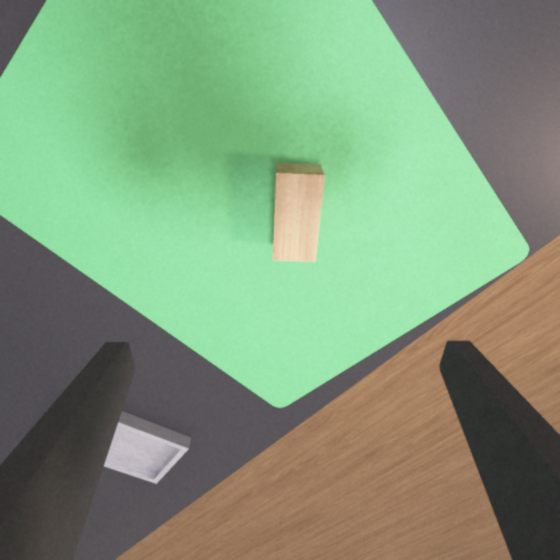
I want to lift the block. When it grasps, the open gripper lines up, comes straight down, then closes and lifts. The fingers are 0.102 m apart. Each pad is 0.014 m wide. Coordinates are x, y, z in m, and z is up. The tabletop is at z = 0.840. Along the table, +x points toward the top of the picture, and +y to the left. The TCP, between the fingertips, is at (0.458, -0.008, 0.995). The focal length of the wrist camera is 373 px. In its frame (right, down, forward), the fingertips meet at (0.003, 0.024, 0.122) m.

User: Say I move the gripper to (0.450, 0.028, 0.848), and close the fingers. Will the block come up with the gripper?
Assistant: No.

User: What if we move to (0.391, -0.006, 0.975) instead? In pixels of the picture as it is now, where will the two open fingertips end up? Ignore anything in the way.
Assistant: (172, 430) and (389, 429)

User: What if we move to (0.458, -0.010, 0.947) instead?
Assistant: (171, 276) and (405, 276)

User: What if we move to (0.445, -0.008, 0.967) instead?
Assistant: (161, 331) and (409, 330)

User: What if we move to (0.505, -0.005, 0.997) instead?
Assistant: (78, 225) and (476, 224)

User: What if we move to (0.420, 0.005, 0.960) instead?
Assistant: (145, 362) and (366, 361)

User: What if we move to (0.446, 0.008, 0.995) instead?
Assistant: (92, 380) and (387, 379)

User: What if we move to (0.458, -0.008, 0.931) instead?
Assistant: (176, 259) and (392, 258)

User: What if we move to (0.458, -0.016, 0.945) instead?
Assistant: (186, 274) and (417, 273)
